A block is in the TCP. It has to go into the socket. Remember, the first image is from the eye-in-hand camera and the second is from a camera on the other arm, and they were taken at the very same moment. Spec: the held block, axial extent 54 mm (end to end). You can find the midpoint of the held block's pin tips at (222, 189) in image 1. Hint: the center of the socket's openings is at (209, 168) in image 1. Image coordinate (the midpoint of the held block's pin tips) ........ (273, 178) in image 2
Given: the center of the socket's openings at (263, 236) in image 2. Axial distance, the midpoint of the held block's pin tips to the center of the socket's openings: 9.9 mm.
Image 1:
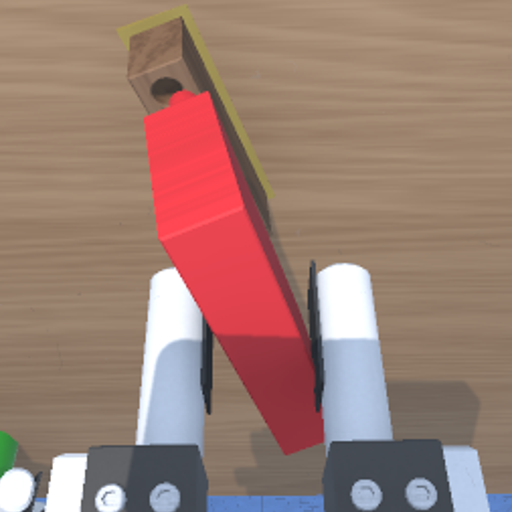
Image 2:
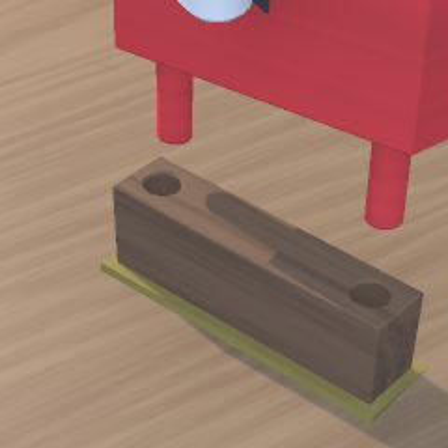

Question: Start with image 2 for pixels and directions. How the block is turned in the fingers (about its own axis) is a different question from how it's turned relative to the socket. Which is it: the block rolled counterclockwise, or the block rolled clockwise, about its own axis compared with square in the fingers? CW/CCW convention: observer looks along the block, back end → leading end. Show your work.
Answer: Across its leading end, its midline runs from (162, 134) to (398, 228)
Square in the fingers, that would run from (196, 125) to (363, 241)
So it's rolled about 17° counterclockwise
So: counterclockwise
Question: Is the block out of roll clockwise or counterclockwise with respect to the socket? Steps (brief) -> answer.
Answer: Across its leading end, its midline runs from (162, 134) to (398, 228)
Matched to the socket, that would run from (158, 135) to (402, 226)
So it's rolled about 2° clockwise
So: clockwise
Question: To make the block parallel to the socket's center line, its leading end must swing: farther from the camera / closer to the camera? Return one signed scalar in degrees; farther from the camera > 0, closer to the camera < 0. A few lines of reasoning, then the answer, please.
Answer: If it were straight, the block would be seen about 56° from end-on
It's seen about 67° from end-on
Its back end leans 67 - 56 = 11° farther from the camera, so its leading end points closer to the camera
So: 11
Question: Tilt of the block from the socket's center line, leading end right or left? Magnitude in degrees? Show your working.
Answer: Leading end at (273, 178)
20 mm back along its center line: (279, 63)
If it were straight, that would be at (279, 73)
The difference has a component of 0.4 px right
At about 6.09 px/mm, that's 0.4 / 6.09 = 0.1 mm
Its back end leans asin(0.1 / 20) = 0° that way
So: 0 degrees
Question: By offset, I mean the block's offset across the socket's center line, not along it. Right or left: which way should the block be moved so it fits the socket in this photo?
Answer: left
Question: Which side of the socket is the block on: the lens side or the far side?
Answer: the far side
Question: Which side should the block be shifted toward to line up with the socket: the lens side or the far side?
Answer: the lens side
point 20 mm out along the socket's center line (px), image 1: (212, 225)
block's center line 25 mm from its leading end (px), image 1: (240, 254)
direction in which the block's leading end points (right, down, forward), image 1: [-0.18, -0.64, 0.74]
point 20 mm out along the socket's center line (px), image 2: (267, 137)
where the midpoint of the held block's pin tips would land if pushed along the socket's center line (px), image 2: (271, 226)
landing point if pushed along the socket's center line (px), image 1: (220, 162)
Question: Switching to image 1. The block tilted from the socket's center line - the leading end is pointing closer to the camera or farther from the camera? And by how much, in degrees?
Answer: 9 degrees farther
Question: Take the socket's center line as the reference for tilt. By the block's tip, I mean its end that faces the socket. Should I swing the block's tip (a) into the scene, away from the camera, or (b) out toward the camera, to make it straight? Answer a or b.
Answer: b
